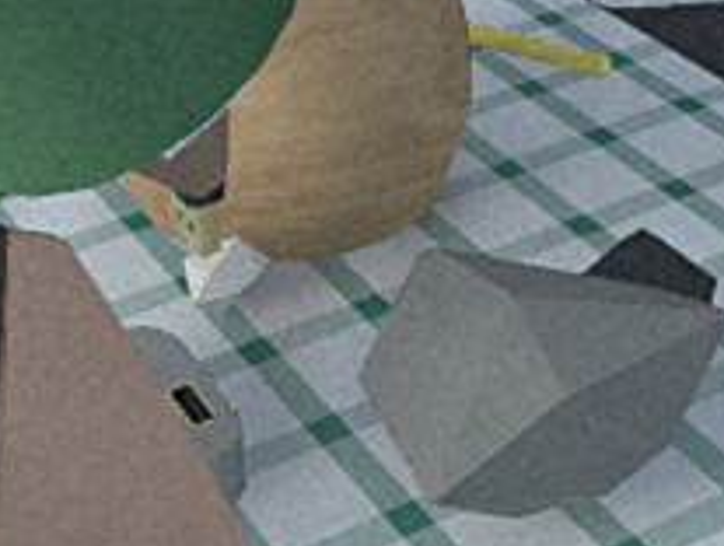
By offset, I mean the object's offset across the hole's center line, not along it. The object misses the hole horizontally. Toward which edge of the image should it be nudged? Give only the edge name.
left
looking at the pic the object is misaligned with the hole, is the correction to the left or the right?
to the left
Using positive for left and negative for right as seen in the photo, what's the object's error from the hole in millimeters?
-4.2 mm
